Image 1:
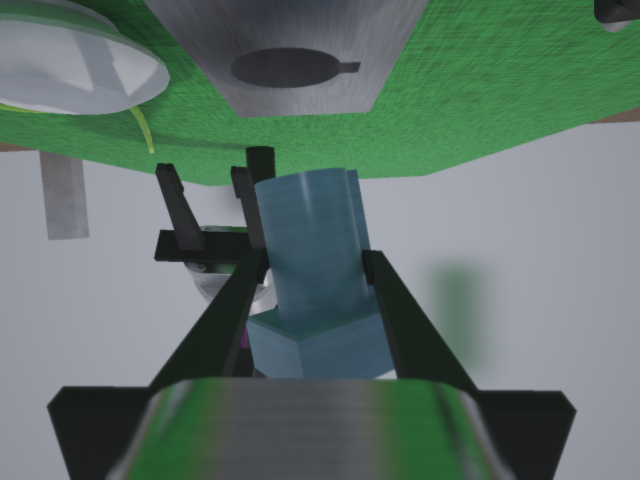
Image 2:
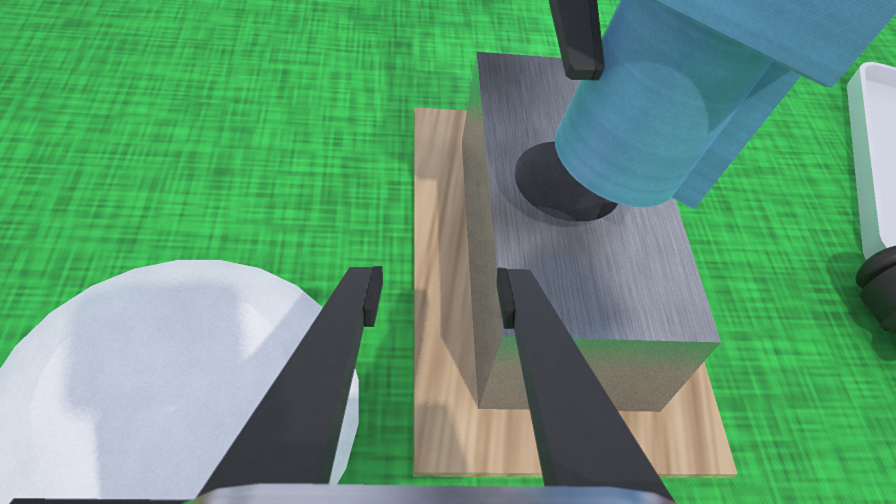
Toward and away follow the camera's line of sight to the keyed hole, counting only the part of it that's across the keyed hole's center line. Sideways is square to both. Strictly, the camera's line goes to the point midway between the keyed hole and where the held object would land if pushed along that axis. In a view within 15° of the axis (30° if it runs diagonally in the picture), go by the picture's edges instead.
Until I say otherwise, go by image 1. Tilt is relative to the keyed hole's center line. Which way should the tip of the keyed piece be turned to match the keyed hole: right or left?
Right
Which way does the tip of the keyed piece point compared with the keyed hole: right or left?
Left
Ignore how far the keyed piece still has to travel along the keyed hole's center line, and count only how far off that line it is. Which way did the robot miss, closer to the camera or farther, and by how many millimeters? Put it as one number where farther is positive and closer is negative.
+22 mm
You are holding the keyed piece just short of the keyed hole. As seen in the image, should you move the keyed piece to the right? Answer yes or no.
No
